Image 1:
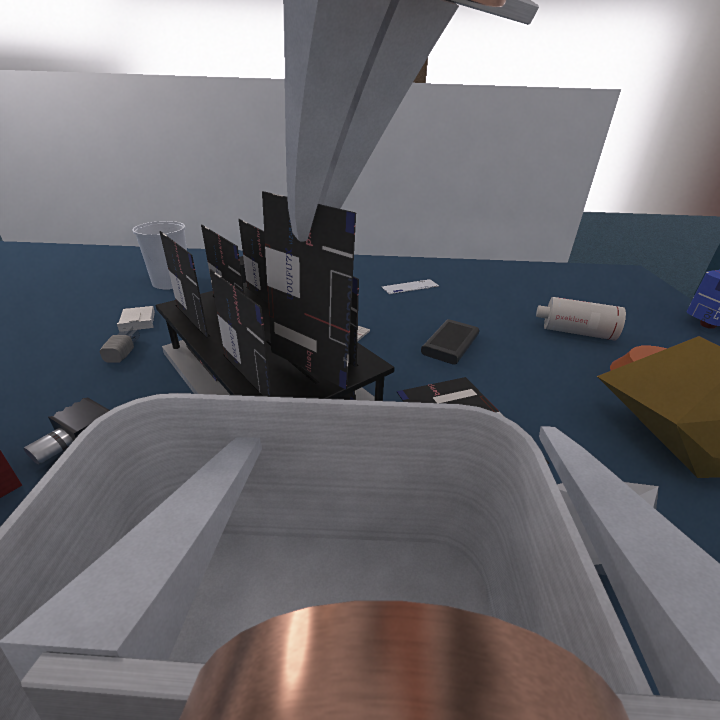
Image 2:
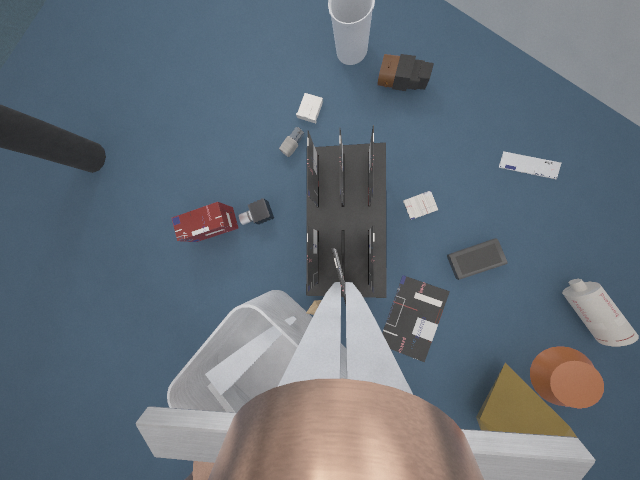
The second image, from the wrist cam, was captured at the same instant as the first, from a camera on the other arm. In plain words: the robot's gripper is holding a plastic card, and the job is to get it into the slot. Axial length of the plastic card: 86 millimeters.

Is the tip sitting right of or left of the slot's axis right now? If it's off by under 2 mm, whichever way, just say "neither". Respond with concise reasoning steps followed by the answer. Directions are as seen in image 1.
Tip at [306, 369], slot at [289, 359]
Gap along the axis ≈ 3.6 mm
Pushed straight in, it lands at [307, 375]
Its miss has a component of 16.2 px right
Scale that way ≈ 1.82 px/mm
Offset = 16.2 / 1.82 = 8.9 mm
=> Right
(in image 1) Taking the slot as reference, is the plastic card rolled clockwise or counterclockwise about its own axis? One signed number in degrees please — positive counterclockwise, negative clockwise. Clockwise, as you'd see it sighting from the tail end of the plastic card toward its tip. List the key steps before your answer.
Across its tip, its midline runs from [273, 353] to [344, 388]
Matched to the slot, that would run from [282, 349] to [335, 392]
So it's rolled about 14° counterclockwise
=> 14
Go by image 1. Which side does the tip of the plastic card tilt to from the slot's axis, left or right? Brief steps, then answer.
Tip at [306, 369]
50 mm back along its center line: [306, 280]
If it were straight, that would be at [302, 282]
The difference has a component of 4.1 px right
At about 2.14 px/mm, that's 4.1 / 2.14 = 1.9 mm
Its tail end leans asin(1.9 / 50) = 2° that way, so its tip points left
=> Left
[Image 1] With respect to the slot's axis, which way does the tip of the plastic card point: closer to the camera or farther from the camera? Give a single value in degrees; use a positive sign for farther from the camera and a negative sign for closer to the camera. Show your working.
If it were straight, the plastic card would be seen about 56° from end-on
It's seen about 57° from end-on
Its tail end leans 57 - 56 = 1° farther from the camera, so its tip points closer to the camera
=> -1
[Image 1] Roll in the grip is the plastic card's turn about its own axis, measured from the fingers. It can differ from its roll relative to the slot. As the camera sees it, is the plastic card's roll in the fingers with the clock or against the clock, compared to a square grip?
against the clock
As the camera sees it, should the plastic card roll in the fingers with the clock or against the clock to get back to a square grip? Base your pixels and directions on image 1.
with the clock
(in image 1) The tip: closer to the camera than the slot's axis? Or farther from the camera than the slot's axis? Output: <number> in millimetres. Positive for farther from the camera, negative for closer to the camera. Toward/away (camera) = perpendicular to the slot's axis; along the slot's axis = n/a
-16.0
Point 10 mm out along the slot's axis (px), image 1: [288, 344]
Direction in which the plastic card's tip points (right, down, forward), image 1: [-0.06, 0.85, 0.52]
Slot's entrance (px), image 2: [343, 257]
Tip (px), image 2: [342, 275]
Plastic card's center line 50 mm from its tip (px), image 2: [342, 281]
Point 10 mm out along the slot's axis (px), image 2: [342, 257]
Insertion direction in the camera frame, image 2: [0.14, 0.02, 0.99]
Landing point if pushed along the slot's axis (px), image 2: [342, 275]
